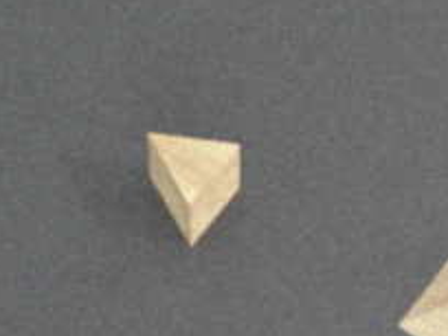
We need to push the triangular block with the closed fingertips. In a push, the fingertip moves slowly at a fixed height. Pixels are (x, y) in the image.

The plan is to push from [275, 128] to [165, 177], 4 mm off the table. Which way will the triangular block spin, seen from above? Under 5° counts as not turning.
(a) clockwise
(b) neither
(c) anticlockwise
c
